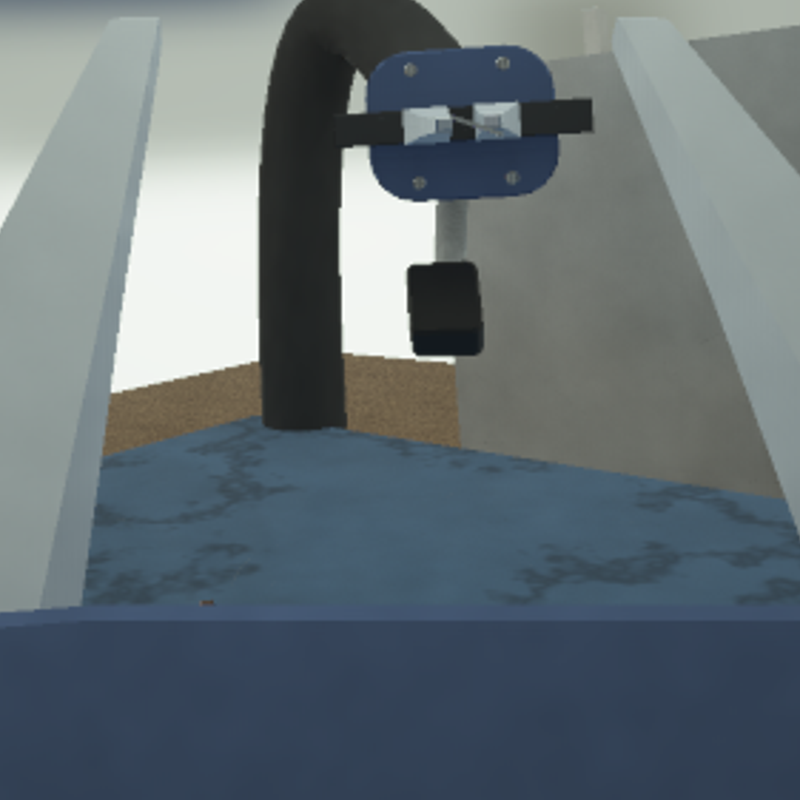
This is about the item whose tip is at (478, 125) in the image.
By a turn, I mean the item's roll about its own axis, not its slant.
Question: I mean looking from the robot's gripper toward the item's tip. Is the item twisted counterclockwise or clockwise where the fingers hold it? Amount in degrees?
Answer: 23° counterclockwise

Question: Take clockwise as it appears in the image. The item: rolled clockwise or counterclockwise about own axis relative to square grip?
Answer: clockwise
